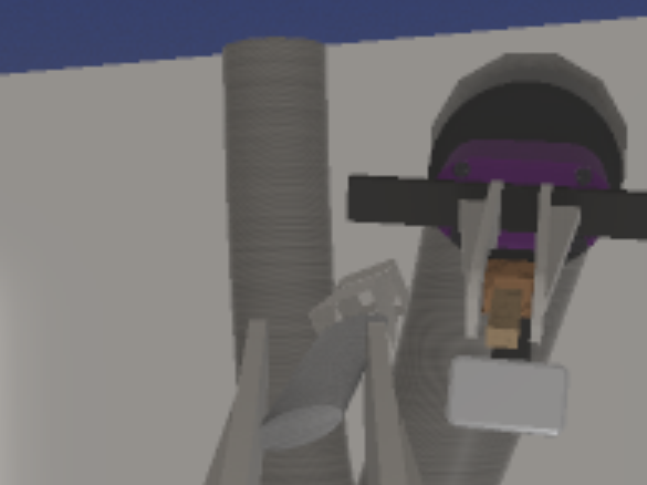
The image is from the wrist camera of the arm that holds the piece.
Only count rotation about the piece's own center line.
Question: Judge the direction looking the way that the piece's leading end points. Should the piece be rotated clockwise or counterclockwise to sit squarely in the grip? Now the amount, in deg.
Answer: 24° clockwise
